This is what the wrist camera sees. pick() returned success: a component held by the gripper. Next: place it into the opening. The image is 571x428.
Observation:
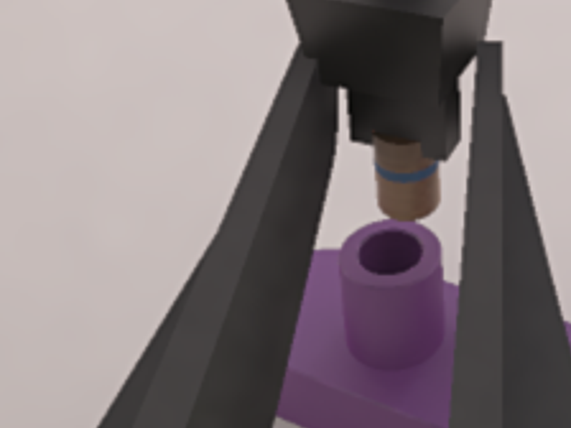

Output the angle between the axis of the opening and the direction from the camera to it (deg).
49 degrees

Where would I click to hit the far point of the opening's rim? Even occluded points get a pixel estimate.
(389, 229)

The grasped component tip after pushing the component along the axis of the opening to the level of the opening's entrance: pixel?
(411, 251)

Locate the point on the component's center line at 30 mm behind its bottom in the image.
(400, 49)

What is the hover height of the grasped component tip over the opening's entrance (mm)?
11 mm

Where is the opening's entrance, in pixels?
(390, 251)

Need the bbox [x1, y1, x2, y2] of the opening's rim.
[357, 229, 422, 273]

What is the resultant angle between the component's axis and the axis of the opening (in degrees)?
0 degrees
